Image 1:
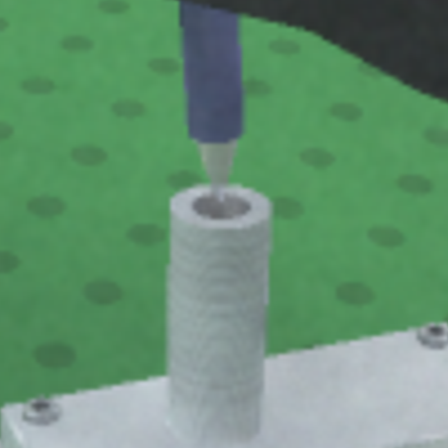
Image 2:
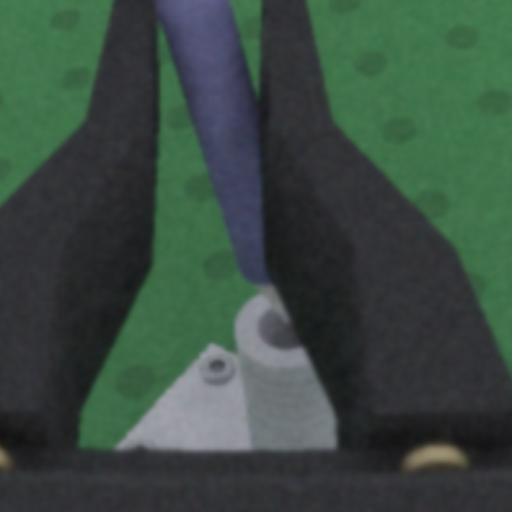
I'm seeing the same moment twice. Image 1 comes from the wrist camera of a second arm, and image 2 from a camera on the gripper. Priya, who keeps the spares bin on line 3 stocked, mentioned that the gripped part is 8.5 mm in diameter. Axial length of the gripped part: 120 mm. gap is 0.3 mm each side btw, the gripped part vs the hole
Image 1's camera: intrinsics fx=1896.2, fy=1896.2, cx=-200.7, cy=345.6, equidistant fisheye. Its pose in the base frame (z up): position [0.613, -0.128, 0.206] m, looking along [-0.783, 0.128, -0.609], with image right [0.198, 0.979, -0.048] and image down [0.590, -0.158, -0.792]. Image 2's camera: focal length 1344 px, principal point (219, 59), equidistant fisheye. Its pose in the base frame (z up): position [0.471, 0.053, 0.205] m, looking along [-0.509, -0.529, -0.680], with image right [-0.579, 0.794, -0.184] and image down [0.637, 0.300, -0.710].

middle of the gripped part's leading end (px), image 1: (219, 199)
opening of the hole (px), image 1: (220, 206)
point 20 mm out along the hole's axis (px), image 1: (223, 82)
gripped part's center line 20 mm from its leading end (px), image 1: (213, 82)
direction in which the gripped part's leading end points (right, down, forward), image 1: [0.16, 0.81, 0.57]
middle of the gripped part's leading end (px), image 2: (287, 320)
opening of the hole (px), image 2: (288, 325)
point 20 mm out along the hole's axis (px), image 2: (278, 225)
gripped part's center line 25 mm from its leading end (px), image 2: (249, 194)
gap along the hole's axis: 1 mm
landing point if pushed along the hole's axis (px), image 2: (287, 325)
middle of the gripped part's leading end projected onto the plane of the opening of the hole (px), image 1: (219, 206)
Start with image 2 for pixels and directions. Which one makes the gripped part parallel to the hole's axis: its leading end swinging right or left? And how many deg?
left, 7°
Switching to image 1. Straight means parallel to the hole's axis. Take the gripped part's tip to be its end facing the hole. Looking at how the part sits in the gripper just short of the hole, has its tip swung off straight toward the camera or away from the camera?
Its tip has swung 6° away from the camera.
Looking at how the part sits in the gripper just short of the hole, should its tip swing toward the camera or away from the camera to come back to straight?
Its tip should swing 6° toward the camera.
